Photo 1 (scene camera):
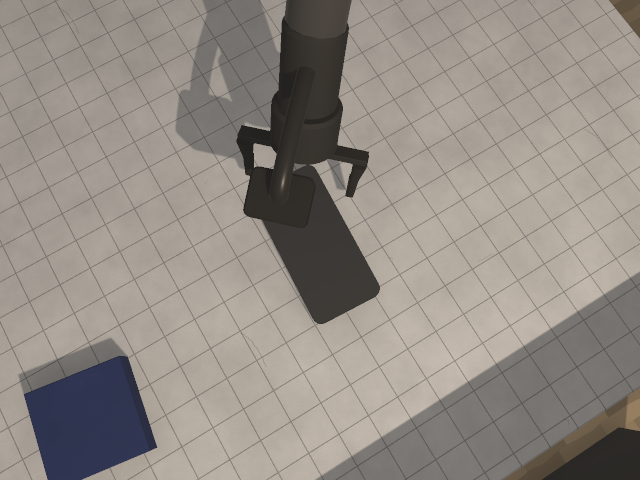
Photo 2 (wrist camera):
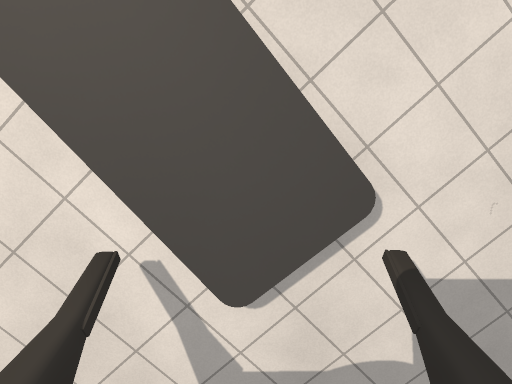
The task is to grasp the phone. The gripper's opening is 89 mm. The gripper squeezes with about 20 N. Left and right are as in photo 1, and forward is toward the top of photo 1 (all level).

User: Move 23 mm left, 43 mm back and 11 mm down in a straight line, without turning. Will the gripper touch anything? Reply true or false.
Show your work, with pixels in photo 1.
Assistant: Path of the gripper's tip: (299, 185) to (274, 232)
Height above the table: 13 mm to 2 mm
After 18 mm, a finger hits the phone at (337, 210).
Answer: true
